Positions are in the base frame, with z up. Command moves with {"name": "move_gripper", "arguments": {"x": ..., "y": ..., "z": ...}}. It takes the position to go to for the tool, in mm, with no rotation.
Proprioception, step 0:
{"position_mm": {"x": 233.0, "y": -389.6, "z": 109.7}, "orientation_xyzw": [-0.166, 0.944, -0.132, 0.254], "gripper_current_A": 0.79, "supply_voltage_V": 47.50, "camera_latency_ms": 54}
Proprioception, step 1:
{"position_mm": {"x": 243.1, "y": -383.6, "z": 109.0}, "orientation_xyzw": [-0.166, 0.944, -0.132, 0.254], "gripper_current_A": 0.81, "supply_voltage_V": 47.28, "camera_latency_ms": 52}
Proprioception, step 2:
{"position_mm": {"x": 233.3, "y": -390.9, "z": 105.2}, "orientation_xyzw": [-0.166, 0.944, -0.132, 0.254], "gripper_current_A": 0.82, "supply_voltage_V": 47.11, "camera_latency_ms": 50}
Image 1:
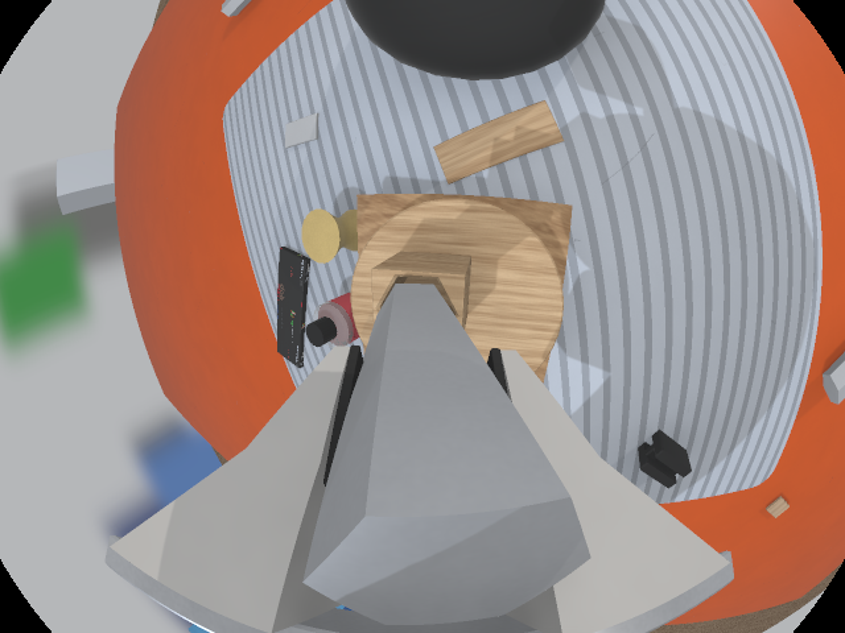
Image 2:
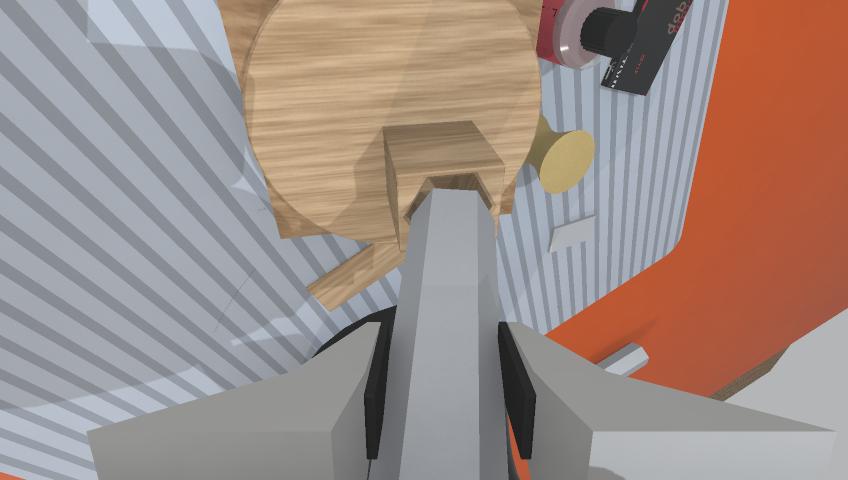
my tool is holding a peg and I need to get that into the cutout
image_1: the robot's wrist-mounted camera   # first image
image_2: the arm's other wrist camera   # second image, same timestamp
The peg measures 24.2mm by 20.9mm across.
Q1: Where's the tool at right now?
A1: {"x": 233.3, "y": -390.9, "z": 105.2}
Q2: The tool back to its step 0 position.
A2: {"name": "move_gripper", "arguments": {"x": 233.0, "y": -389.6, "z": 109.7}}
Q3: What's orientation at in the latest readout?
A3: [-0.166, 0.944, -0.132, 0.254]
